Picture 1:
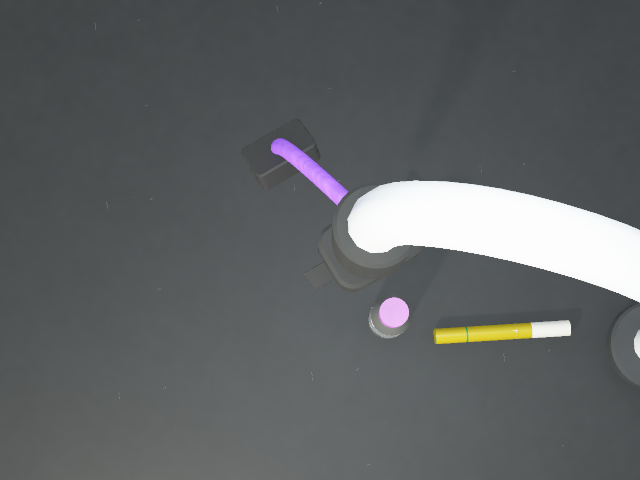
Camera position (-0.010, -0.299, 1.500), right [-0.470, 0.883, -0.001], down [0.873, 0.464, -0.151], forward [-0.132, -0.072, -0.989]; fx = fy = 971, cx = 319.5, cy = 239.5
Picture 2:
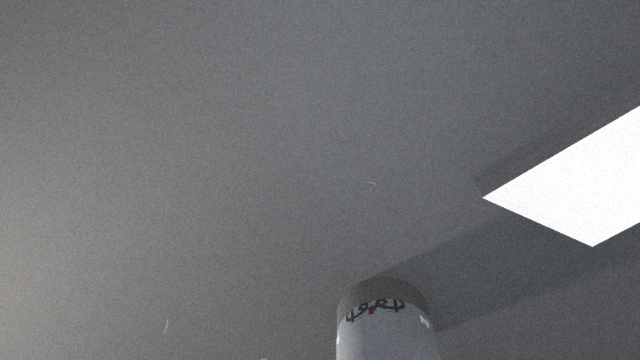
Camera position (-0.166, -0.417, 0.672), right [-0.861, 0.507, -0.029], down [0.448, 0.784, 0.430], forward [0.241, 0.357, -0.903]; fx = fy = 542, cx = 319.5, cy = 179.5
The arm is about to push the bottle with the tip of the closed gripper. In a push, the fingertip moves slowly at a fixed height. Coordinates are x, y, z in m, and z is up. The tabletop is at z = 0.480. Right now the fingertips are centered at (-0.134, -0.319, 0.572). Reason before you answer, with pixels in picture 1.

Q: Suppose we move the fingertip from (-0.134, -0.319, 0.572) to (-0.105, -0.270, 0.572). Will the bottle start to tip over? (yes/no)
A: Center of mass: (390, 316)
Path: (363, 262) to (394, 313)
The push is 0.092 m up, and the edge of the base is 0.020 m past the center of mass.
Tipping takes table friction over about 0.2, and most tables have more.
Answer: yes
